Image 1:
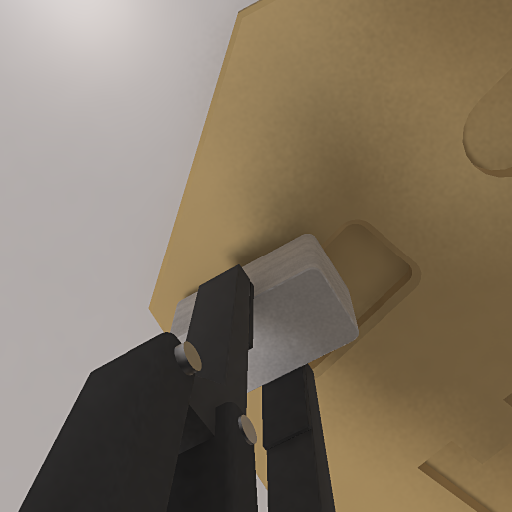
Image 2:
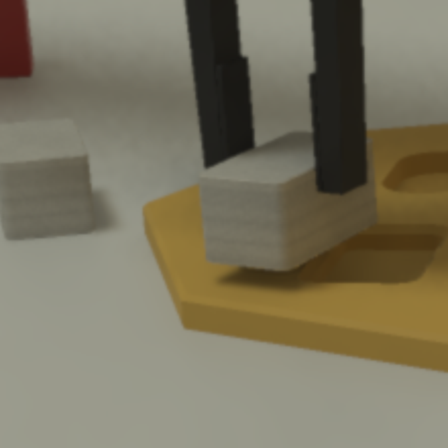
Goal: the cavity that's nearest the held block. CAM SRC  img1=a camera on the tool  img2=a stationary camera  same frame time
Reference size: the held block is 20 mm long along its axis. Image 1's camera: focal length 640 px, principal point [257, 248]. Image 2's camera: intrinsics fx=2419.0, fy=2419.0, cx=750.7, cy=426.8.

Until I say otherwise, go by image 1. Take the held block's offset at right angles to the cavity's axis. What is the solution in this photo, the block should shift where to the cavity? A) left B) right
B

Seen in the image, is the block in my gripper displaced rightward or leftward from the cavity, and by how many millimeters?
Leftward, 18 mm

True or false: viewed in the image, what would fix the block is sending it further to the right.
True

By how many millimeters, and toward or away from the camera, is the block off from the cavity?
6 mm toward the camera.

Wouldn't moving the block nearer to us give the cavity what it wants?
No

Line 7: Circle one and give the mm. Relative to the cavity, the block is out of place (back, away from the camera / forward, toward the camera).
Forward, toward the camera, 6 mm

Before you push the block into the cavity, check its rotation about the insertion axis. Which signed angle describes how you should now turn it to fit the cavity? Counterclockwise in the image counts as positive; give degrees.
+18°
